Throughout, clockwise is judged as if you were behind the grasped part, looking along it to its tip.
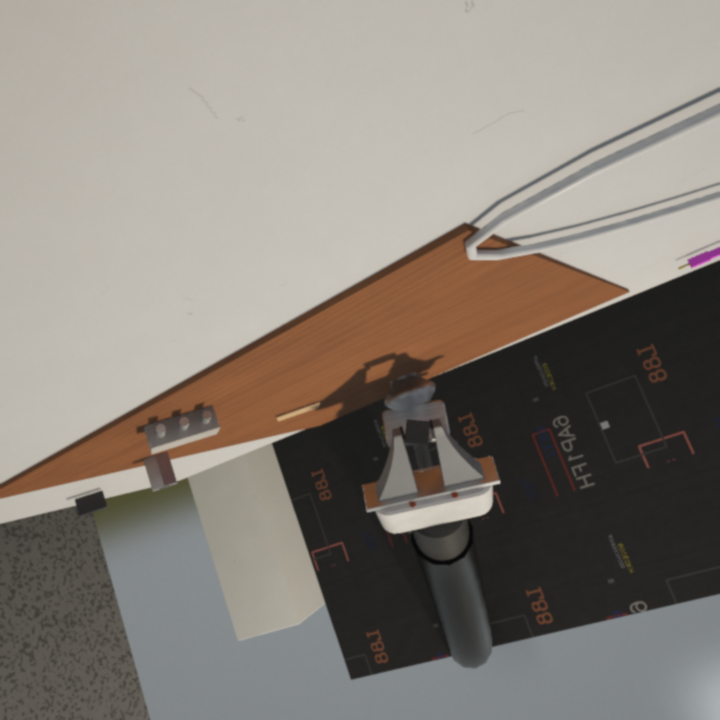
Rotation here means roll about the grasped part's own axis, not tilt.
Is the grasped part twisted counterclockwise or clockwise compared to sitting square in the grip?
counterclockwise
